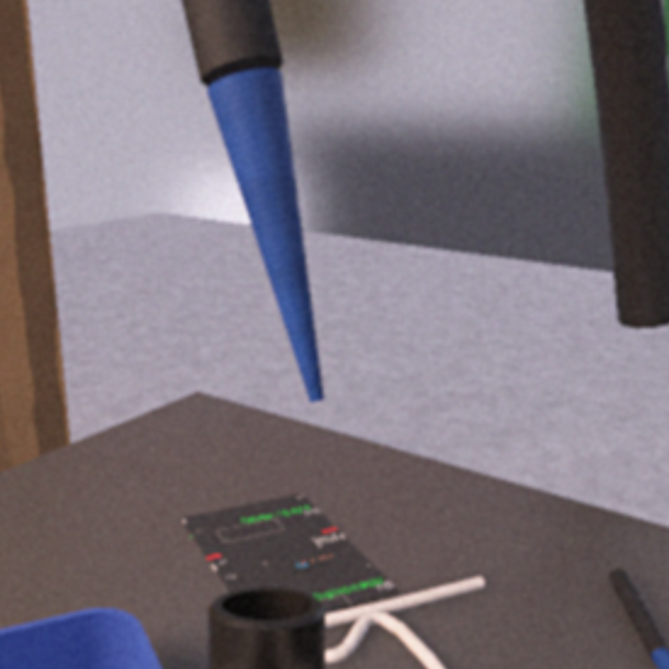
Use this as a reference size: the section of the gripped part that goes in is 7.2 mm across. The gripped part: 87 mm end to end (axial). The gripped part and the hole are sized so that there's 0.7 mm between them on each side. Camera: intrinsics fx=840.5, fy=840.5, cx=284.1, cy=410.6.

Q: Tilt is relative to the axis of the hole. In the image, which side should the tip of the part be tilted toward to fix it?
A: Left

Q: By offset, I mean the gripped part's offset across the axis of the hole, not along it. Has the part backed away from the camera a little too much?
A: Yes

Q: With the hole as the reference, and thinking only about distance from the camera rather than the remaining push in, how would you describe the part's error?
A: Further from the camera than the target

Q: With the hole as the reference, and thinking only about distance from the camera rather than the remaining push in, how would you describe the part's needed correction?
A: Closer to the camera

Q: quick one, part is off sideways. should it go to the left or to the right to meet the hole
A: to the left

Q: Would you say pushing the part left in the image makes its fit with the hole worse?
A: No
